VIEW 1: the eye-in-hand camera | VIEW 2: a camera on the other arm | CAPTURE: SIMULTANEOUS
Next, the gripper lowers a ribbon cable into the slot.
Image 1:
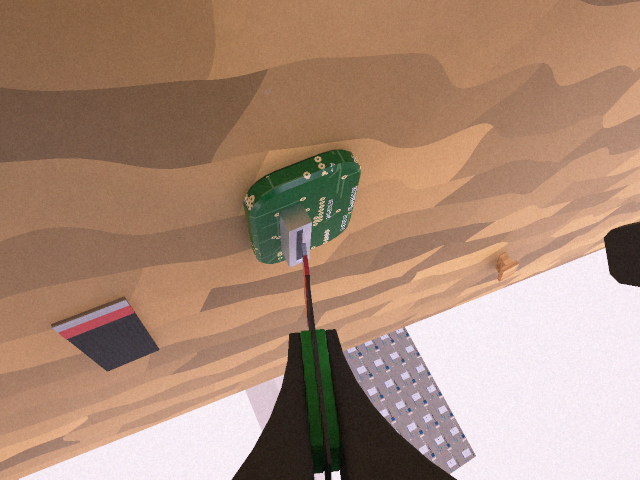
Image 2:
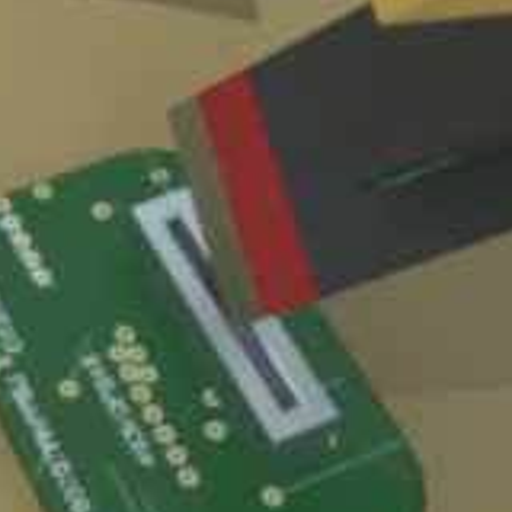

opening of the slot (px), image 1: (299, 246)
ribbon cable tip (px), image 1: (304, 269)
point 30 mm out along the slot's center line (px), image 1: (361, 368)
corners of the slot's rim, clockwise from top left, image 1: (297, 232), (303, 229), (302, 259), (296, 261)
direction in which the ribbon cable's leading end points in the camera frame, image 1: [-0.10, -0.65, 0.75]
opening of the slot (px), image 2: (230, 307)
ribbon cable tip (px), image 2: (202, 217)
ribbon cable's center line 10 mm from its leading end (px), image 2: (286, 179)
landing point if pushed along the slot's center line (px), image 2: (196, 245)
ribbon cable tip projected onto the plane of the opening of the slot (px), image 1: (298, 256)
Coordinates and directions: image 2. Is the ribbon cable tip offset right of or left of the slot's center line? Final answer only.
left
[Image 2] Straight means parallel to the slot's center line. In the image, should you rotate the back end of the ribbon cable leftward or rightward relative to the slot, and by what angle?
Leftward, 31°
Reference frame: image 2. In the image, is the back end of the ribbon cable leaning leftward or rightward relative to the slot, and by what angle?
Rightward, 31°
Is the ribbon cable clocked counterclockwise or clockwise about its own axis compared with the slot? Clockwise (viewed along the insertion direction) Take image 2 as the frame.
clockwise
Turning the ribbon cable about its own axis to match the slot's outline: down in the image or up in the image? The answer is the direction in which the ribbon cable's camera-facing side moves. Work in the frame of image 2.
down
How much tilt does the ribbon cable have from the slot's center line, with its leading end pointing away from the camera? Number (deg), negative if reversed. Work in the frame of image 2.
8
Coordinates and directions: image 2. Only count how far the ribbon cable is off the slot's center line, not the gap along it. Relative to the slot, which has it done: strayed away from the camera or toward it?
away
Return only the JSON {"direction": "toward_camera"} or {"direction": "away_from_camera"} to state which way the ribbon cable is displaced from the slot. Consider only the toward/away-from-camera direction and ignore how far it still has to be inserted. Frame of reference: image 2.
{"direction": "away_from_camera"}
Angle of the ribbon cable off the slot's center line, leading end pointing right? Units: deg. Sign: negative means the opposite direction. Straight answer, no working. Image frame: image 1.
14
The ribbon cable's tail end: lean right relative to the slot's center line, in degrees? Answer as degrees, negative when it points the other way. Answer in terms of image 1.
-14
